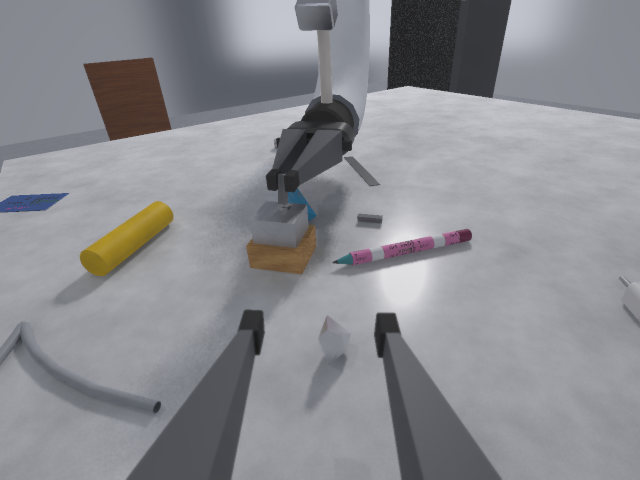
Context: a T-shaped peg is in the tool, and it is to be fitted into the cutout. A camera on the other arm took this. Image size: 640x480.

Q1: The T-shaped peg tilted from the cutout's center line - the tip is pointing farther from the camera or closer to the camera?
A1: Closer
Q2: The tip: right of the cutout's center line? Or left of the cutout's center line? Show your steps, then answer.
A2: Tip at [282, 203], cutout at [286, 207]
Gap along the axis ≈ 4.4 mm
Pushed straight in, it lands at [283, 208]
Its miss has a component of 3.4 px left
Scale that way ≈ 1.07 px/mm
Offset = 3.4 / 1.07 = 3.2 mm
Final answer: Left
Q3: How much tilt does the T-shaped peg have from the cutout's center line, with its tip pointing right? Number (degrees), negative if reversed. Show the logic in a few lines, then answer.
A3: Tip at [282, 203]
20 mm back along its center line: [282, 182]
If it were straight, that would be at [280, 183]
The difference has a component of 2.5 px right
At about 1.11 px/mm, that's 2.5 / 1.11 = 2.3 mm
Its tail end leans asin(2.3 / 20) = 7° that way, so its tip points left
Final answer: -7
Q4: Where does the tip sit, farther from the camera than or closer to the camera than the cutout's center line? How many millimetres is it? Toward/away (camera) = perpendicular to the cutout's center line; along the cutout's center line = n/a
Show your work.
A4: Tip at [282, 203], cutout at [286, 207]
Gap along the axis ≈ 4.4 mm
Pushed straight in, it lands at [283, 208]
Its miss has a component of 0.3 px closer to the camera
Scale that way ≈ 0.47 px/mm
Offset = 0.3 / 0.47 = 0.6 mm
Final answer: 0.6 mm closer
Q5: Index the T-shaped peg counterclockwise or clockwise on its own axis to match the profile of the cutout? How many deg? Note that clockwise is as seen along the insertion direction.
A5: Hard to tell from this view: somewhere between 7 degrees clockwise and 50 degrees counterclockwise. A closer look or another angle would help.
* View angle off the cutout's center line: 64 degrees
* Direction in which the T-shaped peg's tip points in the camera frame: [-0.04, 0.94, 0.33]
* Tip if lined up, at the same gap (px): [285, 203]
